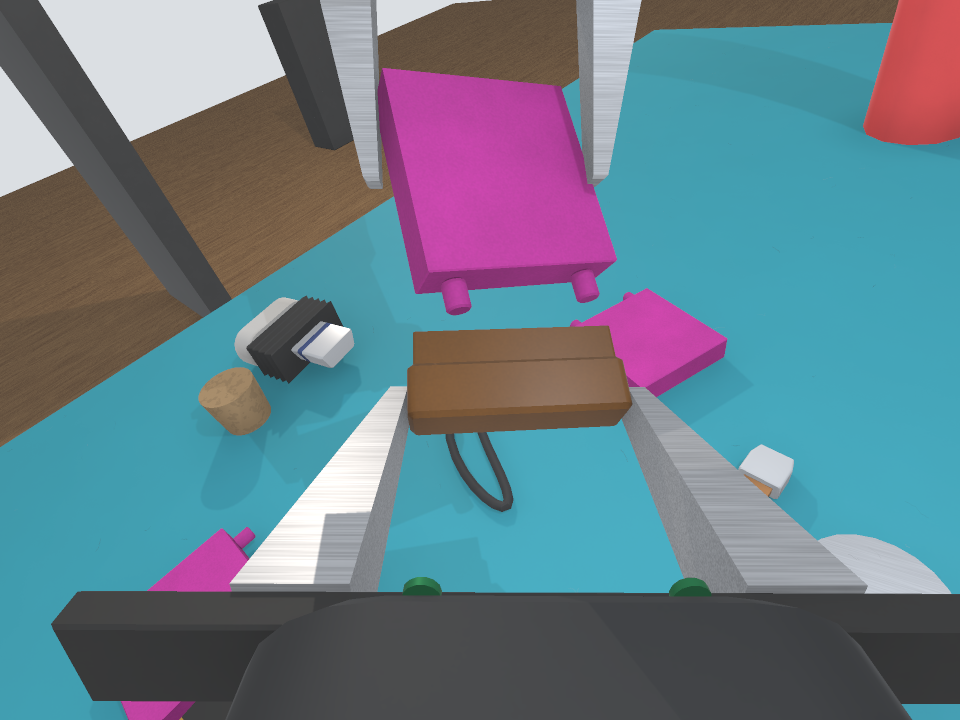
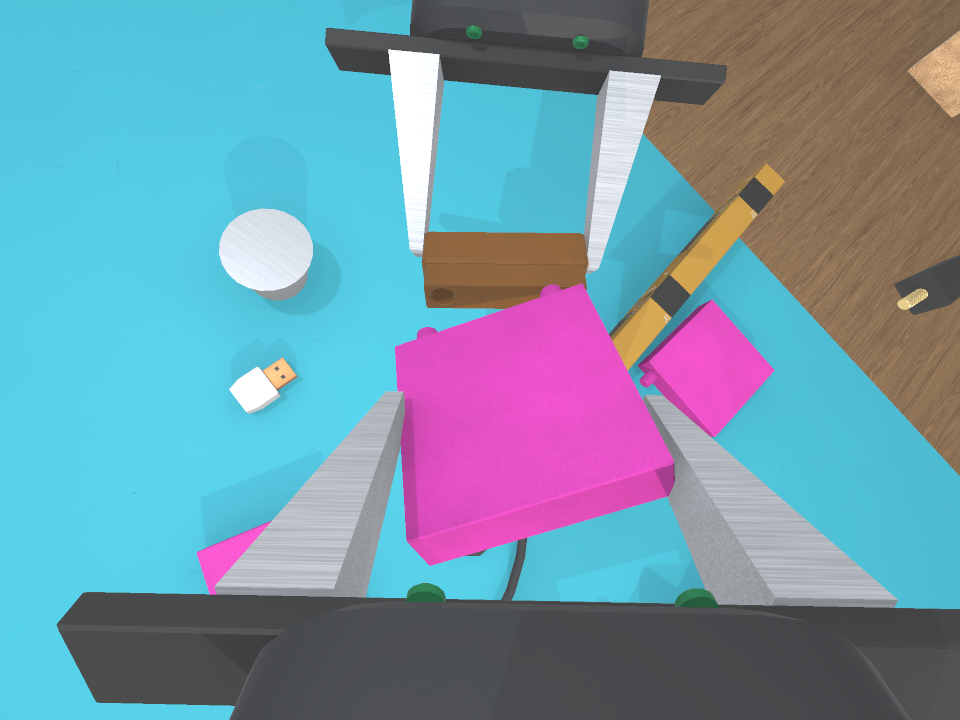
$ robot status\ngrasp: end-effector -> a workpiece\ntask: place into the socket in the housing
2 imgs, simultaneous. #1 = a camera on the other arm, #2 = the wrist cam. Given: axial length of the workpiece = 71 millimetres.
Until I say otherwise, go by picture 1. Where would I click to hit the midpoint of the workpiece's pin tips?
(527, 304)
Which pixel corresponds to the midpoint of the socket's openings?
(510, 339)
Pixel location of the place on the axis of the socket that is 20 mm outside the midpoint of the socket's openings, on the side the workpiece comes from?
(503, 279)
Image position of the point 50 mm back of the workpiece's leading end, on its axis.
(485, 151)
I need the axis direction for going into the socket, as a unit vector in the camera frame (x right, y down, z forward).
[0.07, 0.88, -0.47]
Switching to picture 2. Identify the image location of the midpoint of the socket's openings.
(504, 297)
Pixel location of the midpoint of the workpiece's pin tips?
(488, 313)
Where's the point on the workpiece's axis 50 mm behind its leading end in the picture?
(522, 441)
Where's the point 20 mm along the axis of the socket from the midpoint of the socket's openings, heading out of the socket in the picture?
(505, 348)
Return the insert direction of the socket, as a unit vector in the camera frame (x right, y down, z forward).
[0.02, -0.84, 0.55]
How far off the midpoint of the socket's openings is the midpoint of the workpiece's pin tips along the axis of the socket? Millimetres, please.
9.0 mm
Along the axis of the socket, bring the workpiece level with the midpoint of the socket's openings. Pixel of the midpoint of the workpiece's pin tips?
(488, 291)
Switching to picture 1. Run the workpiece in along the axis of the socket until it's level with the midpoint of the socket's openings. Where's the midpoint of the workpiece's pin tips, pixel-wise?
(531, 332)
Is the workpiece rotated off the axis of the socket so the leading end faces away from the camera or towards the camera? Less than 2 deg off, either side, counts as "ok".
Away
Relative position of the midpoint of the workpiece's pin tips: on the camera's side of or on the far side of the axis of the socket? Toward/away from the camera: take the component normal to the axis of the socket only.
Camera's side
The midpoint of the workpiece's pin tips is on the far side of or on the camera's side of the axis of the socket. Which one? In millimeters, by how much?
Camera's side, 2.1 mm
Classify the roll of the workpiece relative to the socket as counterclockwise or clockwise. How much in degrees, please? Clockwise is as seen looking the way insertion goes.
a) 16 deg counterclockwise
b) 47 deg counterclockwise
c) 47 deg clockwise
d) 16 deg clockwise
a
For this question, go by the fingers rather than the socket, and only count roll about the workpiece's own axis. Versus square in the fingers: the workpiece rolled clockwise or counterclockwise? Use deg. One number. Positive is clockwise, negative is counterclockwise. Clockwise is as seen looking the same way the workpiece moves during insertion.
-17
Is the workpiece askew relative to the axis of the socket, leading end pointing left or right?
Right
